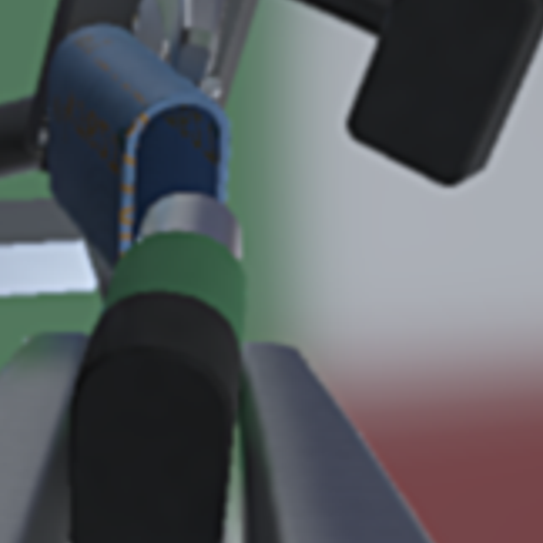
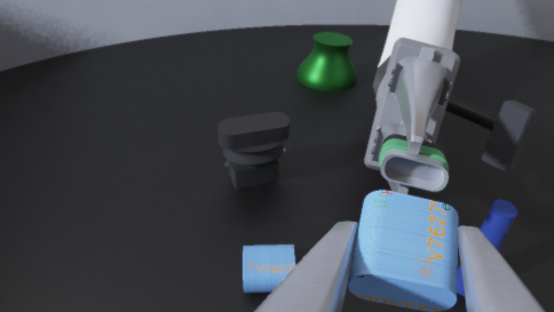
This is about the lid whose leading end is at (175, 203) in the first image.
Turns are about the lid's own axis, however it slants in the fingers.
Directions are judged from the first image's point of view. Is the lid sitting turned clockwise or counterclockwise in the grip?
counterclockwise

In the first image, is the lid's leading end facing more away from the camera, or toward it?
toward

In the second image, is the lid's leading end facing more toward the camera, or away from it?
away

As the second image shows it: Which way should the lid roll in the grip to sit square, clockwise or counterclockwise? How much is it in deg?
counterclockwise, 13°
